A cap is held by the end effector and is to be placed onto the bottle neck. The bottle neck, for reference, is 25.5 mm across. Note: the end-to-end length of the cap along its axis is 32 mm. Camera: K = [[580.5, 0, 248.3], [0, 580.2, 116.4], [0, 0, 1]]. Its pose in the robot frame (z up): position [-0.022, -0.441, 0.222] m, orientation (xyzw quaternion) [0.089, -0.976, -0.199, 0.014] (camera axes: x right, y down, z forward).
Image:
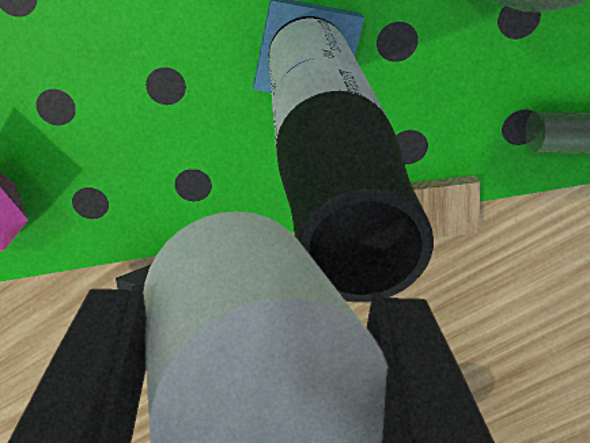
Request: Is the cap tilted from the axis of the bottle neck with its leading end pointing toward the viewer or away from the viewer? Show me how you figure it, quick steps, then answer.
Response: If it were straight, the cap would be seen about 40° from end-on
It's seen about 28° from end-on
Its back end leans 40 - 28 = 12° toward the viewer, so its leading end points away from the viewer
So: away
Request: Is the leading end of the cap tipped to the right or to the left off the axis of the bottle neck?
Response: left
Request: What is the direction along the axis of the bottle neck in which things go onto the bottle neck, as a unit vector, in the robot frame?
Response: [0.00, 0.00, -1.00]
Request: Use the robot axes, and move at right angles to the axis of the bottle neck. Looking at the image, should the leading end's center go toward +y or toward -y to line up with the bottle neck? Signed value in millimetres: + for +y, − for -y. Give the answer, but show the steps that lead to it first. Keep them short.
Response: Move to the right ≈ 24.7 mm, along [-0.95, -0.31, 0.00]
Move away from the viewer ≈ 1.5 mm, along [-0.31, 0.95, 0.00]
y: 24.7 × -0.31 + 1.5 × 0.95 = -6.2 mm
So: -6.2
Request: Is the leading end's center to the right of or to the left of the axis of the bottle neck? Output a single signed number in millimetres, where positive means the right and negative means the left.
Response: -24.7
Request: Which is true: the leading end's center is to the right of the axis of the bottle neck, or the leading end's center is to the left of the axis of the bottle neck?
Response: left
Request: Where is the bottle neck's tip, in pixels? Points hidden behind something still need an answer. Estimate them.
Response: (365, 249)
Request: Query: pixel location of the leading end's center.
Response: (230, 293)
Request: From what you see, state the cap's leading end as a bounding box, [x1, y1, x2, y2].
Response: [143, 211, 312, 373]
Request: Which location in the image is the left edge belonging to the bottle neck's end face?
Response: (299, 256)
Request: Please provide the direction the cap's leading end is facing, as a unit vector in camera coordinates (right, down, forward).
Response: [-0.20, -0.16, 0.97]
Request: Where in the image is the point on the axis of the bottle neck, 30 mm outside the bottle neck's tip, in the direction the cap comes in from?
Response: (403, 380)
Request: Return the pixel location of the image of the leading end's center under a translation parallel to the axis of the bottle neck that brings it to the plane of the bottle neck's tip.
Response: (232, 256)
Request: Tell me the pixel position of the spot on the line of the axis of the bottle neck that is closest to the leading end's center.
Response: (376, 286)
